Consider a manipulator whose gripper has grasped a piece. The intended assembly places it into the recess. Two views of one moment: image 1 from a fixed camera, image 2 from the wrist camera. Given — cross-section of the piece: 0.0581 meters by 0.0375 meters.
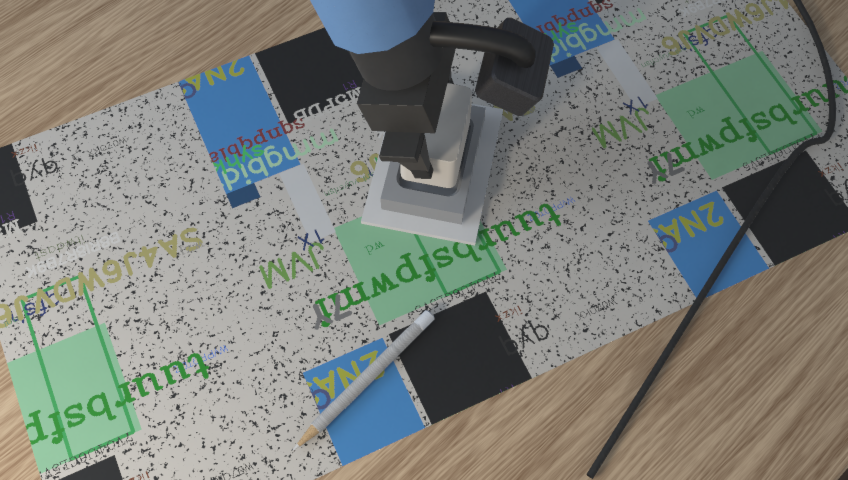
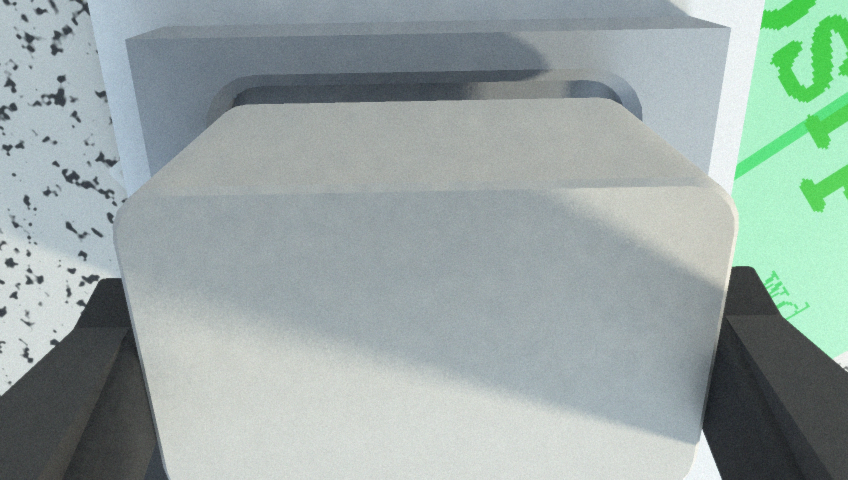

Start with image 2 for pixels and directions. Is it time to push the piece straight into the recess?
Yes. It's lined up and straight, so slide it straight in.

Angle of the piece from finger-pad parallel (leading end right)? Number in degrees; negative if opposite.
0.0
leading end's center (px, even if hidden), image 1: [435, 147]
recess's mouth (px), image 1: [435, 151]
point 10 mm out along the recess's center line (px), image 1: [435, 143]
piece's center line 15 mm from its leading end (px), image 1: [436, 135]
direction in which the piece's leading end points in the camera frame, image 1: [0.00, 0.42, 0.91]
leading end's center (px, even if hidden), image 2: [425, 226]
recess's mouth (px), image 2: [425, 213]
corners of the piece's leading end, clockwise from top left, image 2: [215, 108], [631, 100], [607, 329], [247, 335]
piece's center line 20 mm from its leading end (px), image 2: [426, 290]
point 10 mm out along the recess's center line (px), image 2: [426, 239]
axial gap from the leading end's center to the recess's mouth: 5.5 mm
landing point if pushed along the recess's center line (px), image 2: [425, 213]
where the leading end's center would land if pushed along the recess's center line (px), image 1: [435, 151]
